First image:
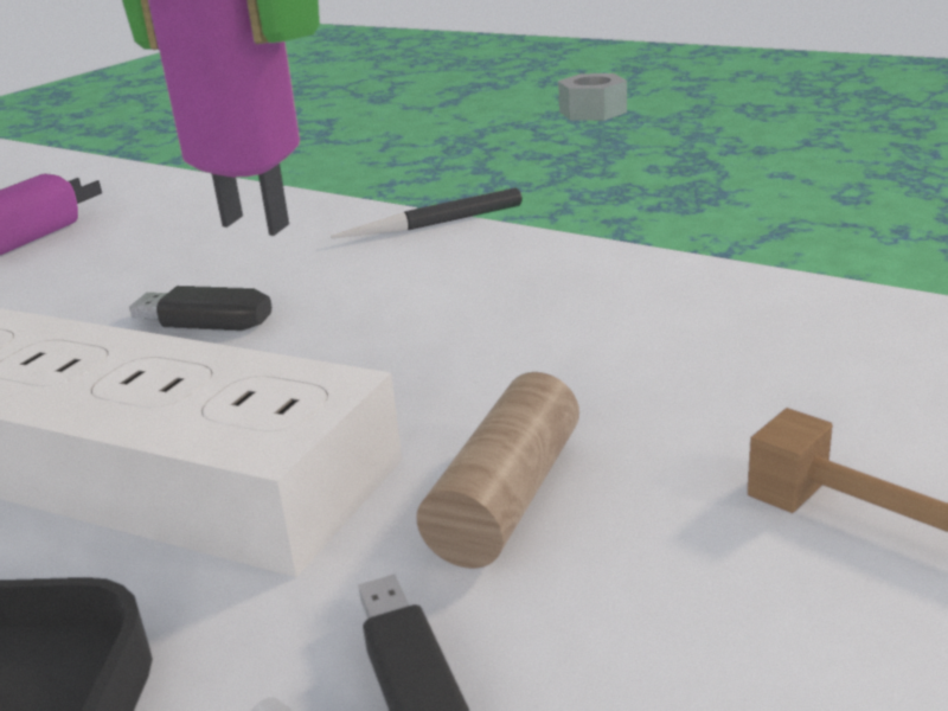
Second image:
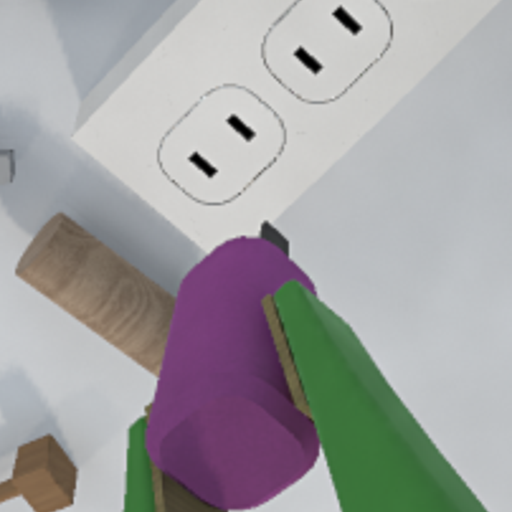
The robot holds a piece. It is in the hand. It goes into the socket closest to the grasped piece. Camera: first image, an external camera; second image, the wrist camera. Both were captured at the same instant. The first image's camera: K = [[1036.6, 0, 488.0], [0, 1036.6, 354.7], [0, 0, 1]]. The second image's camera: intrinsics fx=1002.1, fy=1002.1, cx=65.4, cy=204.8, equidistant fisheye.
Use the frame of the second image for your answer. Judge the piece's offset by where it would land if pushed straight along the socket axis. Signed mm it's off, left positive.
-3.5 mm
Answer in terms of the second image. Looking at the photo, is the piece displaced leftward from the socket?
No
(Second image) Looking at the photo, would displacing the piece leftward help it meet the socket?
Yes
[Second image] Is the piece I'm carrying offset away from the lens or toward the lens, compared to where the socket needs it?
It's offset away from the lens.
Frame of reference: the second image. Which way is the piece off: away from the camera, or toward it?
away
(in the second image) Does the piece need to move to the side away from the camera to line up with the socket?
No
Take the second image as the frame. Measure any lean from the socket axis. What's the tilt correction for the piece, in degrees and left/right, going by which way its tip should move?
6° left
